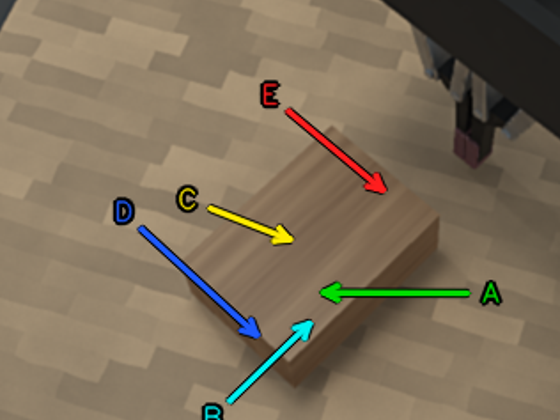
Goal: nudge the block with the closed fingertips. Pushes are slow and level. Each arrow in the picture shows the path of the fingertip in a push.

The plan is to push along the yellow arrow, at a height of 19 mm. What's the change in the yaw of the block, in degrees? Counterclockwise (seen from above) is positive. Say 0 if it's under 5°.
0
